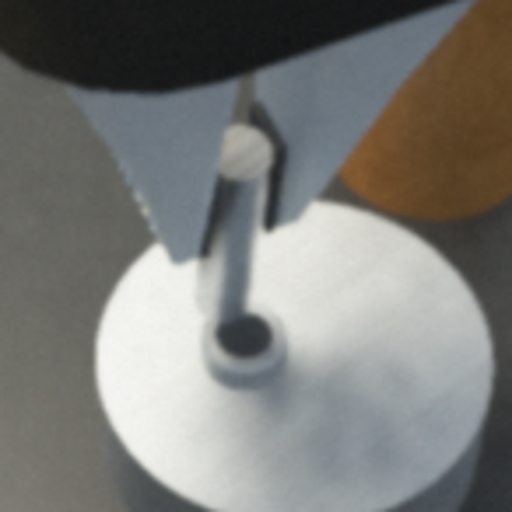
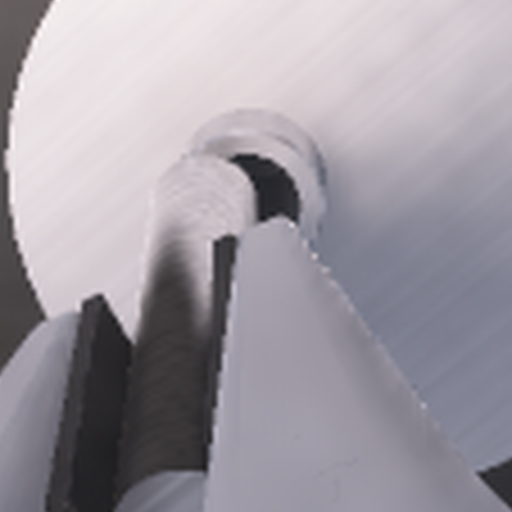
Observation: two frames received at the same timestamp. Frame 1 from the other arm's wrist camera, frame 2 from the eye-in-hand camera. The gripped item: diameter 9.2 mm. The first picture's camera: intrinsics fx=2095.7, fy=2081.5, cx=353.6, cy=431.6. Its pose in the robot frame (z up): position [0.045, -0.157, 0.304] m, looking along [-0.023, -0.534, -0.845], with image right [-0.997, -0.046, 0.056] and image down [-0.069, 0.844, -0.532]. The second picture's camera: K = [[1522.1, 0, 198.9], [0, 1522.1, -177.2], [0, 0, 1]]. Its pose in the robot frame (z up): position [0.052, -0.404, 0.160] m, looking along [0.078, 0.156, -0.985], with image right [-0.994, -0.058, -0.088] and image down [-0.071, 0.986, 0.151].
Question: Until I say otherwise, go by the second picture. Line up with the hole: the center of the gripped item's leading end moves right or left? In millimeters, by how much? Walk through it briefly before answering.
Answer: Tip at [203, 204], hole at [248, 203]
Gap along the axis ≈ 6.5 mm
Pushed straight in, it lands at [209, 175]
Its miss has a component of 43.1 px left
Scale that way ≈ 11.01 px/mm
Offset = 43.1 / 11.01 = 3.9 mm
=> Right, 3.9 mm

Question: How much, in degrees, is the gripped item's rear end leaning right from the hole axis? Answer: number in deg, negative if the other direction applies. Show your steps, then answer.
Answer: Tip at [203, 204]
30 mm back along its center line: [192, 422]
If it were straight, that would be at [165, 381]
The difference has a component of 33.0 px right
At about 14.84 px/mm, that's 33.0 / 14.84 = 2.2 mm
Its rear end leans asin(2.2 / 30) = 4° that way, so its tip points left
=> 4

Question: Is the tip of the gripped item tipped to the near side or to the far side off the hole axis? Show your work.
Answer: If it were straight, the gripped item would be seen about 23° from end-on
It's seen about 29° from end-on
Its rear end leans 29 - 23 = 6° to the far side, so its tip points to the near side
=> Near side

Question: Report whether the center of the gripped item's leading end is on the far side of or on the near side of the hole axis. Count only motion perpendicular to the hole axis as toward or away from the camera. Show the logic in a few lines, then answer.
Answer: The second picture: tip at [203, 204], hole at [248, 203]
The first picture: tip at [222, 297], hole at [244, 334]
Let g be the gap along the axis, d the offset away from the second picture's camera, and s the offset to the right in the second picture
s ≈ -3.9 mm
In the second picture it looks 0.6 mm out along the axis: 0.39 g + 0.92 d + 0.03 s = 0.6
In the first picture it looks 5.8 mm out along the axis: 0.57 g - 0.81 d - 0.13 s = 5.8
Solving: g = 6.5 mm, d = -2.0 mm
=> Near side
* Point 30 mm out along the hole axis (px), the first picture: [246, 219]
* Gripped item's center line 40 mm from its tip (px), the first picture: [239, 156]
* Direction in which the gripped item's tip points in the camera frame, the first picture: [-0.12, 0.44, 0.89]
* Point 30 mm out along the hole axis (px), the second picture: [225, 370]
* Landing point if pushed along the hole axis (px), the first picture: [222, 321]

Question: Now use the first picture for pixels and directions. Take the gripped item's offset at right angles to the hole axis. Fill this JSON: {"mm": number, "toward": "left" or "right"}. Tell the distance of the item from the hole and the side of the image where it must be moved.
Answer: {"mm": 3.5, "toward": "right"}

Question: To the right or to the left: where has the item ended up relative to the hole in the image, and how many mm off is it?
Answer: To the left, 3.5 mm
